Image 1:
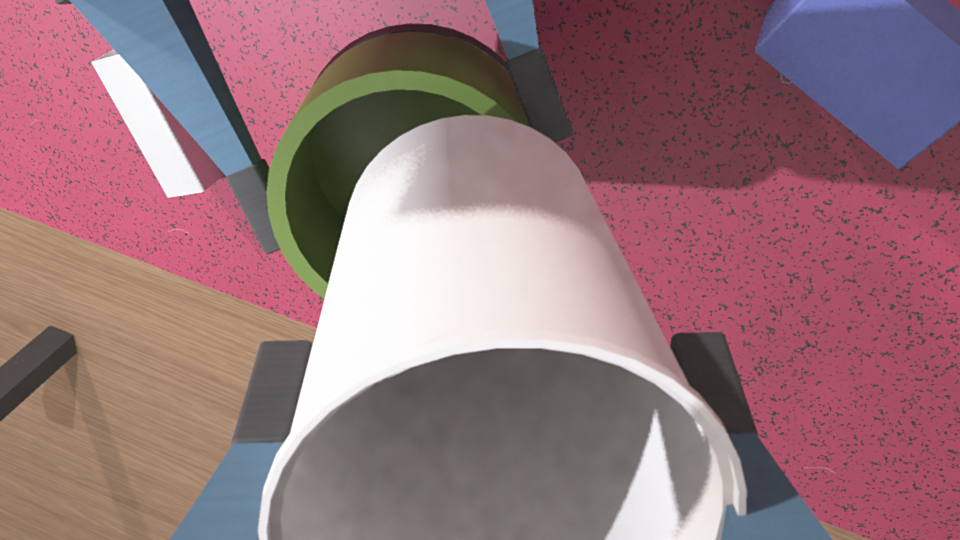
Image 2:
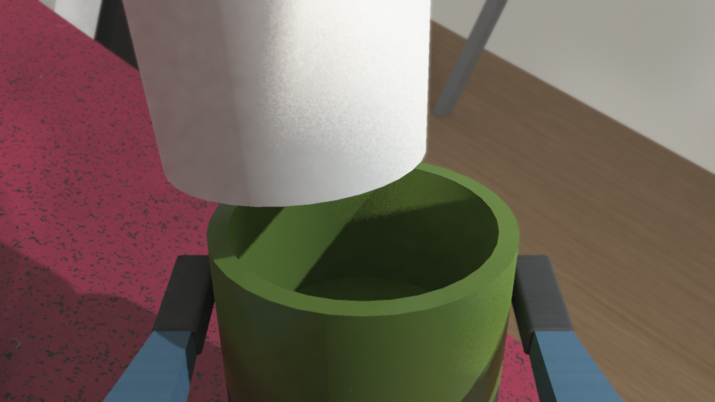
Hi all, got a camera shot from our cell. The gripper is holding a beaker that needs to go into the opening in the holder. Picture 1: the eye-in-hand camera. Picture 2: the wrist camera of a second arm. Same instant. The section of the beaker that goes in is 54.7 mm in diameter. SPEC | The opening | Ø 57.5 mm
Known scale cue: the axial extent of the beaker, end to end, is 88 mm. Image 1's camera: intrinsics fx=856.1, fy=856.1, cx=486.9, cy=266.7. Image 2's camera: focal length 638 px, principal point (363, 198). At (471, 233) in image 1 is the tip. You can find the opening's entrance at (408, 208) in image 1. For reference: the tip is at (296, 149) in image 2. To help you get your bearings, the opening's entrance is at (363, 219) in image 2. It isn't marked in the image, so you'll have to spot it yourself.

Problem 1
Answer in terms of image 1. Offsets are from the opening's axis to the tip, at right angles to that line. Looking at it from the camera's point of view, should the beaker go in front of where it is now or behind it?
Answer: behind
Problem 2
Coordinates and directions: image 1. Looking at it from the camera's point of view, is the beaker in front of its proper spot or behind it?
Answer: front
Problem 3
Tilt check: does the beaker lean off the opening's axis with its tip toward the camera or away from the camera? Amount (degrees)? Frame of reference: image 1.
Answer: toward, 0.8°
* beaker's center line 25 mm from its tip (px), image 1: (478, 292)
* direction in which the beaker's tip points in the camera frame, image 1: [-0.07, -0.49, 0.87]
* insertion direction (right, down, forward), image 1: [-0.01, -0.47, 0.88]
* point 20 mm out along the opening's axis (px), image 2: (363, 132)
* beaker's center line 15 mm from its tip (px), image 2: (289, 80)
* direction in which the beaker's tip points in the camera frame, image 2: [0.05, 0.90, 0.43]
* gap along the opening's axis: 14 mm
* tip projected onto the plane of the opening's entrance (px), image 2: (299, 207)
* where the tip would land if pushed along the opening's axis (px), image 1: (472, 207)
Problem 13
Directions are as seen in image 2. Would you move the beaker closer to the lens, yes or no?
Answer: Yes
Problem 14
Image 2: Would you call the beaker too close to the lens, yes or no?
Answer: No
